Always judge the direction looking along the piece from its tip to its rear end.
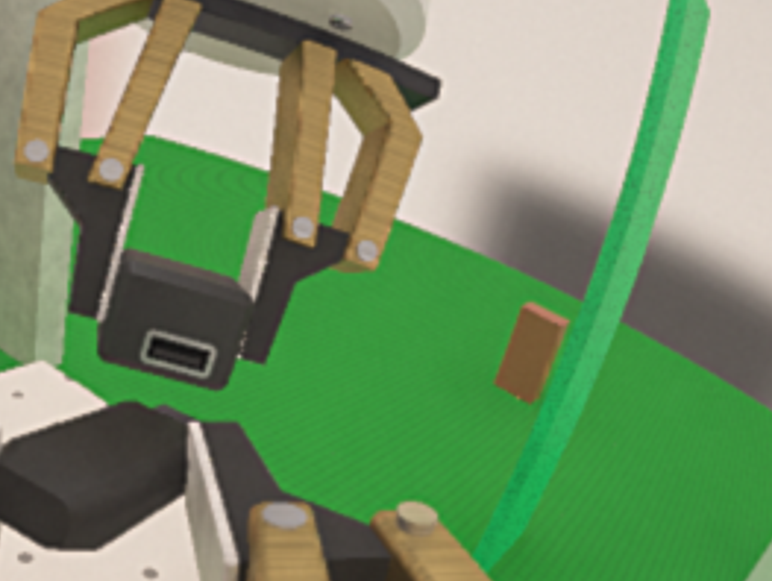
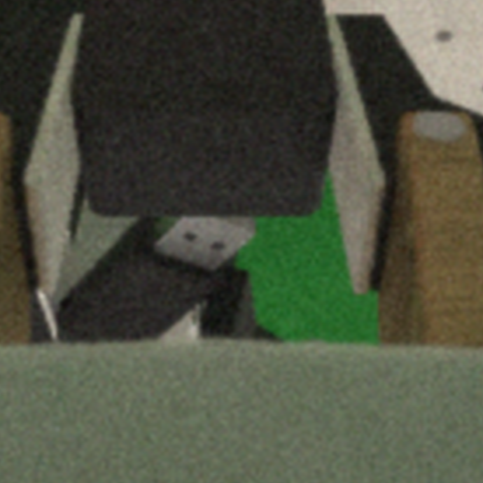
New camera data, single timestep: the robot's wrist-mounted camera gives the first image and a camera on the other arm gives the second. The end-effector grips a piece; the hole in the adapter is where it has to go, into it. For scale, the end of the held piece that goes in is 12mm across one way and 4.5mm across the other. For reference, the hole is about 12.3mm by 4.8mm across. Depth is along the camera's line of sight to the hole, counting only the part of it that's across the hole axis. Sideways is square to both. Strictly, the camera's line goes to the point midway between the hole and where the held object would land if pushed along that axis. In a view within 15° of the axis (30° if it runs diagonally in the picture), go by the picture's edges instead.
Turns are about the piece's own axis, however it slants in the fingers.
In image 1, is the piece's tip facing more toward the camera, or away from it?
Away

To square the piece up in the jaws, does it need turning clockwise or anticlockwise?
Clockwise
